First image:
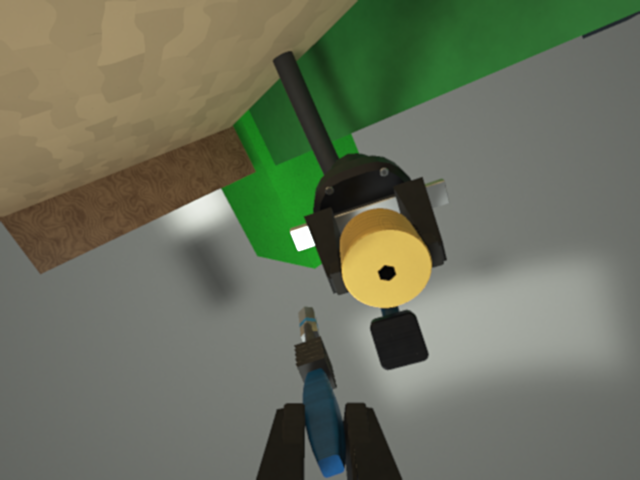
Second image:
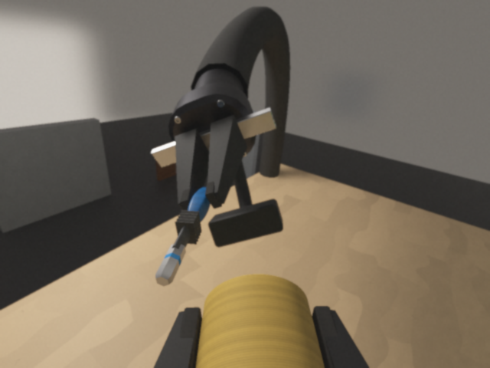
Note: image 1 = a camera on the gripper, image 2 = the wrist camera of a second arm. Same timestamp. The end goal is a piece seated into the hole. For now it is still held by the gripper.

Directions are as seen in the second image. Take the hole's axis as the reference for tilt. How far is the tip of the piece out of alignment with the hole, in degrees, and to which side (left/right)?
9 degrees, left
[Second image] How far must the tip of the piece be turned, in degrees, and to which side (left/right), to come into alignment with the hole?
9 degrees, right
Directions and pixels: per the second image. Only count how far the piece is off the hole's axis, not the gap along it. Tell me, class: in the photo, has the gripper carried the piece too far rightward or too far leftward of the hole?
It has carried it too far leftward.
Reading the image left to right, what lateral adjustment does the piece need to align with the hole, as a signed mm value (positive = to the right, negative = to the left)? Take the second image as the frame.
+34.4 mm
